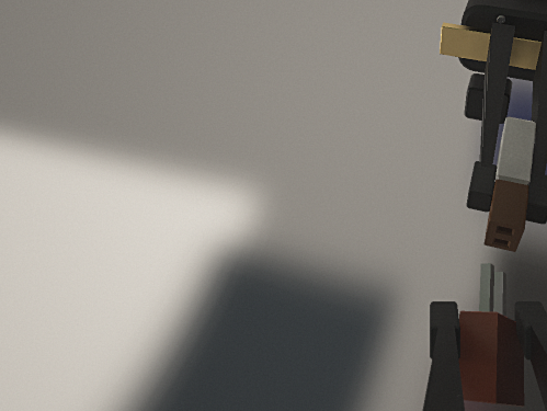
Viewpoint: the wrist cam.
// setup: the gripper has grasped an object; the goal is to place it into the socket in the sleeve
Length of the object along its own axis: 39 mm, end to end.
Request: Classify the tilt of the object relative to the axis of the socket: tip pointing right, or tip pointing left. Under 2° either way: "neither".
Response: left
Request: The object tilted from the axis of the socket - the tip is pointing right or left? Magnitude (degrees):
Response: left, 7°
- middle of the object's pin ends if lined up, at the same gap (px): (498, 271)
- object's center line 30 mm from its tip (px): (491, 367)
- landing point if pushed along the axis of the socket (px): (499, 234)
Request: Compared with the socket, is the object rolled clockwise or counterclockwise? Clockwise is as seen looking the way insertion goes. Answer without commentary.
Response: counterclockwise
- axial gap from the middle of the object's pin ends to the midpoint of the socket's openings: 13 mm
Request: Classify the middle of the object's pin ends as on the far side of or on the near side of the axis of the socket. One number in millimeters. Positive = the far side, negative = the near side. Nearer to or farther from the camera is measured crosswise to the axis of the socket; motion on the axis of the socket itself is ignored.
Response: -2
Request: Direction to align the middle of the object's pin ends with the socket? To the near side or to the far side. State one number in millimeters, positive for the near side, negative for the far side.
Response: -2
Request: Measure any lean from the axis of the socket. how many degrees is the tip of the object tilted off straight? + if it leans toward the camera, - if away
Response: +5°
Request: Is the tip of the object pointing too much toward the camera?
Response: Yes
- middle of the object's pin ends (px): (494, 268)
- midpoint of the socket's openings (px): (503, 237)
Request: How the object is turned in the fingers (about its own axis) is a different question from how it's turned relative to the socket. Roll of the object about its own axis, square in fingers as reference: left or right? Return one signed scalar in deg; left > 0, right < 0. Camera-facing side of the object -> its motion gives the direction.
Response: 28
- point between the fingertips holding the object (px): (485, 316)
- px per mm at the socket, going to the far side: 1.0
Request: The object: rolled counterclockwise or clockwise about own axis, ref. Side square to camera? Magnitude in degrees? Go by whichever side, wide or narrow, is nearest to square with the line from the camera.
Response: counterclockwise, 22°
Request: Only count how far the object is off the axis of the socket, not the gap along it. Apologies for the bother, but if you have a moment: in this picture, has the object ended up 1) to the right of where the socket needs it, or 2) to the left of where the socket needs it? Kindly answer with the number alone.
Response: 2
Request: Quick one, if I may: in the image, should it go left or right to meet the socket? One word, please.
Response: right
